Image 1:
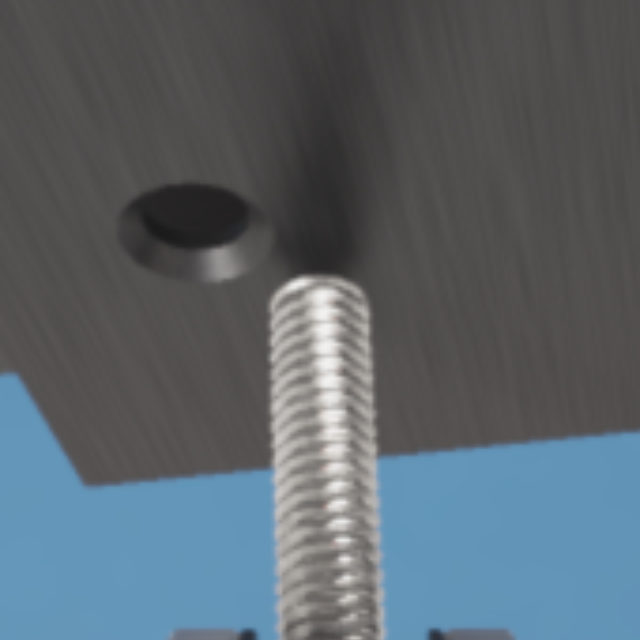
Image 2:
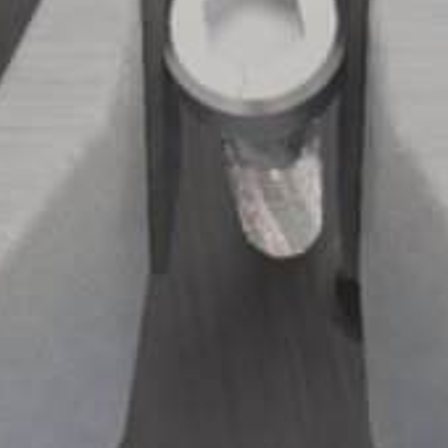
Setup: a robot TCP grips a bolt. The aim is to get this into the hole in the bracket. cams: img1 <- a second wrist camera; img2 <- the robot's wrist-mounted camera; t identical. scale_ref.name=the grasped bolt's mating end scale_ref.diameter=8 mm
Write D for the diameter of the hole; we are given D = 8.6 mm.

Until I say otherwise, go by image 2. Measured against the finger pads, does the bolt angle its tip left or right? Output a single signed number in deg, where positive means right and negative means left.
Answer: +2
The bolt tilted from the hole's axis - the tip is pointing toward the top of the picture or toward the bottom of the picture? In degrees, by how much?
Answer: 1 degree up
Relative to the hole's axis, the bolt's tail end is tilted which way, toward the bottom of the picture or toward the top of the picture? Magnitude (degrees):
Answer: 1 degree down
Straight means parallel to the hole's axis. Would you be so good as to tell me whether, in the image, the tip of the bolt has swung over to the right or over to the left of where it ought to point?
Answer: It has swung 2° over to the right.
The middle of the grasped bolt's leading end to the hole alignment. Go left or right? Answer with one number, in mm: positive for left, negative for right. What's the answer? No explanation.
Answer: -9.6
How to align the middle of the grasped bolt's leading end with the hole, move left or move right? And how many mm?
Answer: 9.6 mm right
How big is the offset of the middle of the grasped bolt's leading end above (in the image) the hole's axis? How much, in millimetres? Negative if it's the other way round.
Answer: +5.8
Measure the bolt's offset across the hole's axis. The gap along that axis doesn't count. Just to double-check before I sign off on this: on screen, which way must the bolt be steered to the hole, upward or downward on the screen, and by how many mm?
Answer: Downward, 5.8 mm
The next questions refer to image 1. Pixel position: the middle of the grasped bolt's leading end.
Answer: (318, 303)
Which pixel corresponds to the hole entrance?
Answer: (194, 234)
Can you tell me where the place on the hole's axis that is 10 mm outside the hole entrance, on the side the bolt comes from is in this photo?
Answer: (190, 341)
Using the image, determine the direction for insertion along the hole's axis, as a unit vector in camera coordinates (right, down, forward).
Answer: [0.00, -0.91, 0.41]
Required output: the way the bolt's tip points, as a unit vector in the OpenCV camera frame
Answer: [-0.04, -0.90, 0.44]
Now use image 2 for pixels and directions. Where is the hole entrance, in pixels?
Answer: (378, 282)
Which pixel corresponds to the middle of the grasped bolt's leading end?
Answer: (282, 218)
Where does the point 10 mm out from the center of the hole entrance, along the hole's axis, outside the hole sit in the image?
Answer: (385, 259)
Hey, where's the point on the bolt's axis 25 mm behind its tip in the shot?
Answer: (272, 147)
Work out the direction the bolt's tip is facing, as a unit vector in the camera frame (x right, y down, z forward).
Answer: [0.03, 0.45, 0.89]
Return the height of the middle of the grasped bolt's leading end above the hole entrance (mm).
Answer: 2.4
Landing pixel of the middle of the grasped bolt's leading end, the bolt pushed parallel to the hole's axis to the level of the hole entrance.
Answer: (282, 224)
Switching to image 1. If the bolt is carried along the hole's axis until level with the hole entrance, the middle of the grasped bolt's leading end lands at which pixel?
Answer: (319, 278)
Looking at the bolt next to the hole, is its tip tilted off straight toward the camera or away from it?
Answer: Its tip is tilted off away from the camera.
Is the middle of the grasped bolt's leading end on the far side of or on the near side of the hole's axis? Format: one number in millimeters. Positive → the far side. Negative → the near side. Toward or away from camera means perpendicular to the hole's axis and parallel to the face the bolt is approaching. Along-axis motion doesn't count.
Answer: +5.2
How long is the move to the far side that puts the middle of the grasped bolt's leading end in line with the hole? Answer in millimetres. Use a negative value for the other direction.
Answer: -5.2
